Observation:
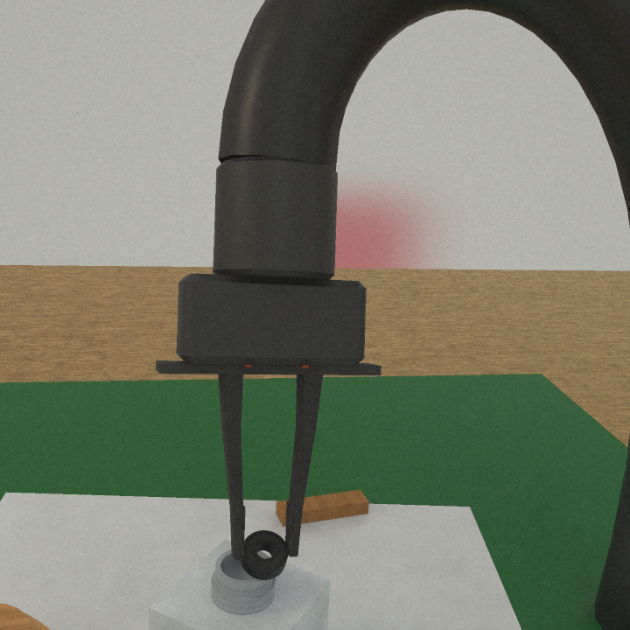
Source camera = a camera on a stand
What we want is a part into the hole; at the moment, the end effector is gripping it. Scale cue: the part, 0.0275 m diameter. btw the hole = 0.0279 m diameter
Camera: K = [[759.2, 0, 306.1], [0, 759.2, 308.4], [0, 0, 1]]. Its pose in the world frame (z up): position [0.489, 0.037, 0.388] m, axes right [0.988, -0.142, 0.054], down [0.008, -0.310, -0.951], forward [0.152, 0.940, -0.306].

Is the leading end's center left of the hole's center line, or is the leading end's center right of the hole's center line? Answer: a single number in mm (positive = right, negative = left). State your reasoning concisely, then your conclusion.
Leading end at [263, 558], hole at [244, 565]
Gap along the axis ≈ 5.7 mm
Pushed straight in, it lands at [263, 566]
Its miss has a component of 19.0 px right
Scale that way ≈ 1.68 px/mm
Offset = 19.0 / 1.68 = 11.3 mm
Final answer: 11.3
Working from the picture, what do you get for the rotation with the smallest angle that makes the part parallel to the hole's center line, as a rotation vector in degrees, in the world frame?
[-24, -4, 0]
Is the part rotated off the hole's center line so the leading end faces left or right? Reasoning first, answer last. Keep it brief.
Leading end at [263, 558]
10 mm back along its center line: [265, 549]
If it were straight, that would be at [264, 544]
The difference has a component of 1.7 px right
At about 1.71 px/mm, that's 1.7 / 1.71 = 1.0 mm
Its rear end leans asin(1.0 / 10) = 6° that way, so its leading end points left
Final answer: Left
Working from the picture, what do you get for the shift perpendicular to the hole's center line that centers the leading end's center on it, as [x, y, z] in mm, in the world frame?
[-11.2, 2.2, 0.0]
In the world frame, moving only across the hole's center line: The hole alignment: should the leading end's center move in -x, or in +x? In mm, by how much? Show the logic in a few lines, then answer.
Move right ≈ -11.3 mm, along [0.99, -0.10, 0.00]
Move away from the camera ≈ 1.1 mm, along [0.10, 0.99, 0.00]
x: -11.3 × 0.99 + 1.1 × 0.1 = -11.1 mm
Final answer: -x, 11.1 mm
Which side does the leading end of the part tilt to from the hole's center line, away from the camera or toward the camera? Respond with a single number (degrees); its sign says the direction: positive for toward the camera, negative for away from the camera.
-24
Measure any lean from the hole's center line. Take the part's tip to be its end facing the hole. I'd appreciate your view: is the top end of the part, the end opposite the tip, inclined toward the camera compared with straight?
Yes
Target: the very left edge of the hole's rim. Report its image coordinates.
[220, 564]
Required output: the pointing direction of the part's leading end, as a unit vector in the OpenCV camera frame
[-0.17, 0.74, 0.65]
